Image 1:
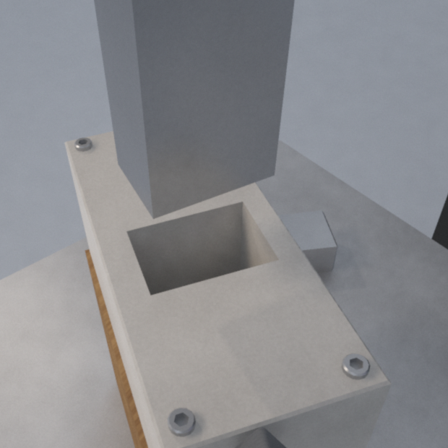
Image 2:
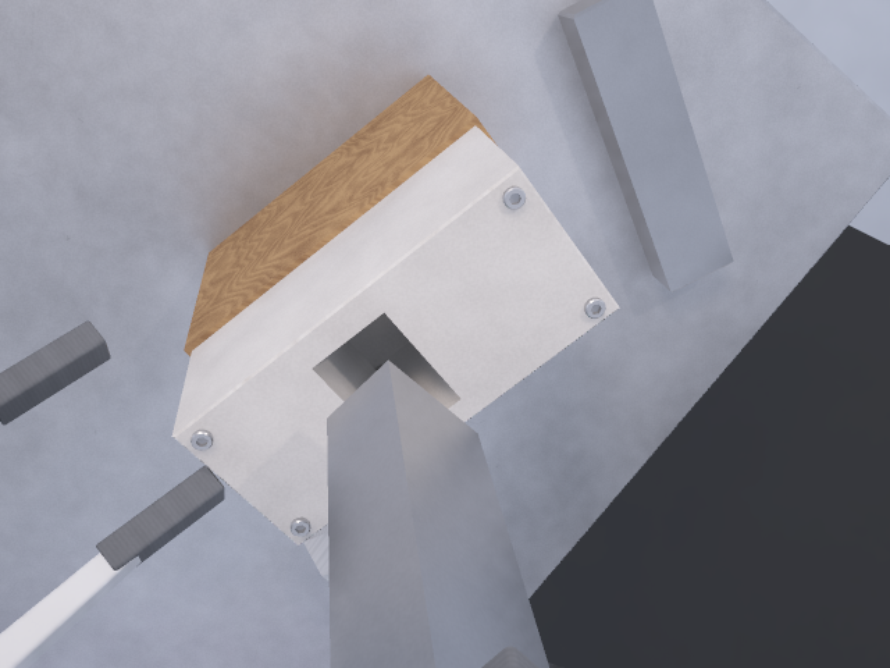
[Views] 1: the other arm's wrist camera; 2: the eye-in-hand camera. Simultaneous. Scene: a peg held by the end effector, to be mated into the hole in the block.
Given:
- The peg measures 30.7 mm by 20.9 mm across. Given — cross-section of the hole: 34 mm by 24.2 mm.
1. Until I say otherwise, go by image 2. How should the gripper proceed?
Tilt the peg's tail end 2° right, pivoting on its tip. Turn it 8° clockwise, as seen from its tail end. Shift the peg 1 mm left. Then guide it straight in.
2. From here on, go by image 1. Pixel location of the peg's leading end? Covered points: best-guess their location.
(194, 173)
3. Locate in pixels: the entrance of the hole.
(200, 245)
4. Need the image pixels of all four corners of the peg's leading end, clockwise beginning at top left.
(125, 169), (228, 135), (266, 177), (156, 217)
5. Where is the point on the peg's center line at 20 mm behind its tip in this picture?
(193, 101)
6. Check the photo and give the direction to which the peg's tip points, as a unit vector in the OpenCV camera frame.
[0.04, 0.67, 0.74]
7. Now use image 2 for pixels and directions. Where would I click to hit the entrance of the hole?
(388, 384)
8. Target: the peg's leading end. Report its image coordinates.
(403, 423)
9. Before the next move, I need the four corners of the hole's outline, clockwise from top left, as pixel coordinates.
(311, 368), (384, 312), (461, 399), (392, 450)
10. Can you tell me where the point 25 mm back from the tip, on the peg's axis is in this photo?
(413, 485)
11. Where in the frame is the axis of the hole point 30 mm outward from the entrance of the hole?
(402, 443)
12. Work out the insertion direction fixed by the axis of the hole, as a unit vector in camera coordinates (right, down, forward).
[-0.17, -0.41, 0.89]
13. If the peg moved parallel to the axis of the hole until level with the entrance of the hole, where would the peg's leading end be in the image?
(392, 380)
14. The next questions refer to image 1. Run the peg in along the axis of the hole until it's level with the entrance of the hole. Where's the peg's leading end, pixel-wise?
(197, 241)
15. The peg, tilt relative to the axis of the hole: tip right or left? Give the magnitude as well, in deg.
1° left
